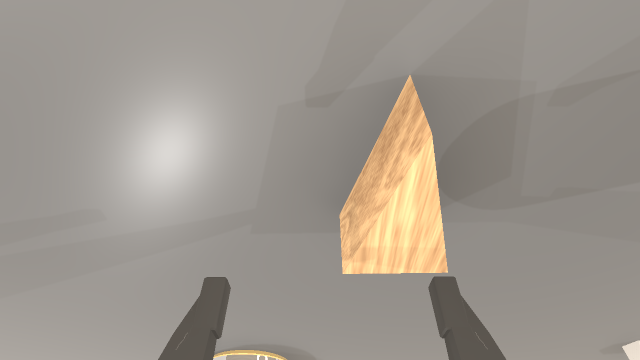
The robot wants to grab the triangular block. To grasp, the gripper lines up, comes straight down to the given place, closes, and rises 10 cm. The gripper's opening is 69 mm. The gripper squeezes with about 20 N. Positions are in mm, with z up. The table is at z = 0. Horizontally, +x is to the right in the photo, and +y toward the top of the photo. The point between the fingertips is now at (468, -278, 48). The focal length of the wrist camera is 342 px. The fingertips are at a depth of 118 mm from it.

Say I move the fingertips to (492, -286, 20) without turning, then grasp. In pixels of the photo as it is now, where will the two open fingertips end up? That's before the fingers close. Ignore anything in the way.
(303, 230) and (467, 229)

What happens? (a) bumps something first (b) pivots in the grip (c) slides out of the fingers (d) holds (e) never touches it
d

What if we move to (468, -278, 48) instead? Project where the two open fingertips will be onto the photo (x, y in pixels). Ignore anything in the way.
(229, 282) and (430, 282)

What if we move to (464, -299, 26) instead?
(240, 260) and (398, 259)
